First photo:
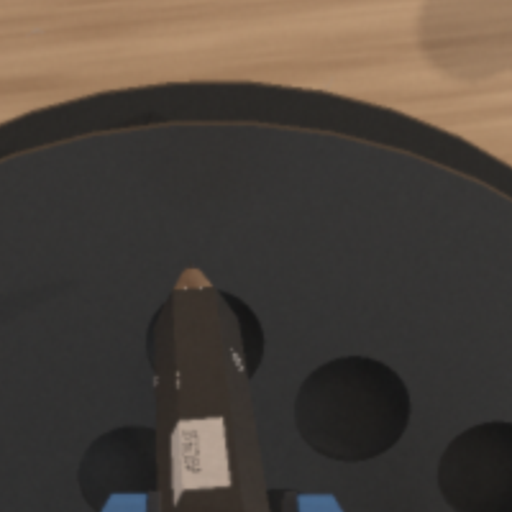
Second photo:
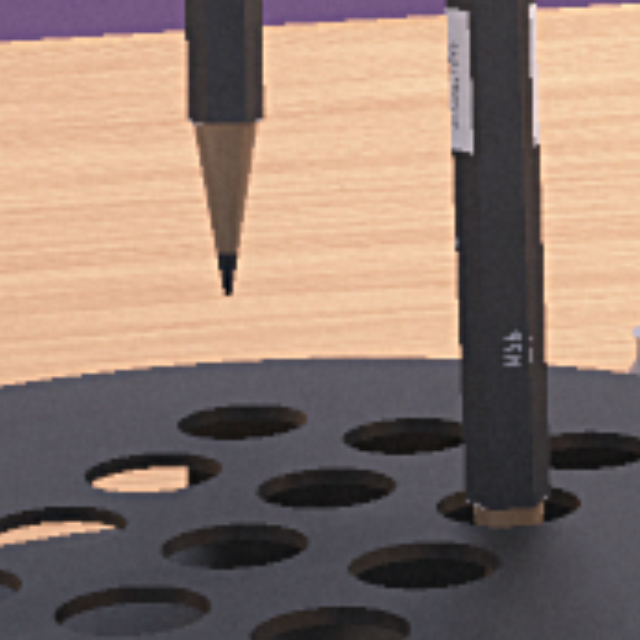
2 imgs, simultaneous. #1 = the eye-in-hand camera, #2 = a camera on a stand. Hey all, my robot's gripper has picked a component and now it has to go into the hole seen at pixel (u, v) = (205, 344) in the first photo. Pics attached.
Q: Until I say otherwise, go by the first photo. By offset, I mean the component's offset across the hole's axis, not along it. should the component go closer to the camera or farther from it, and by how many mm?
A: farther from the camera, 17 mm
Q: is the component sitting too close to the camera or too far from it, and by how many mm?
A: too close to the camera, 17 mm
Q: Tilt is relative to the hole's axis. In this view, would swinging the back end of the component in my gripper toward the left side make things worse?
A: No
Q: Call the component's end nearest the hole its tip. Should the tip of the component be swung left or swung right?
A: It should be swung right.
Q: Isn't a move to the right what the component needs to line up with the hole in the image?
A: Yes
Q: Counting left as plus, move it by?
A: -2 mm
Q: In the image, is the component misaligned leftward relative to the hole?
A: Yes
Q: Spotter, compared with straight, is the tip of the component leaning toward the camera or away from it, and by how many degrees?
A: Away from the camera, 3.4°
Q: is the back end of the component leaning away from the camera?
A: no
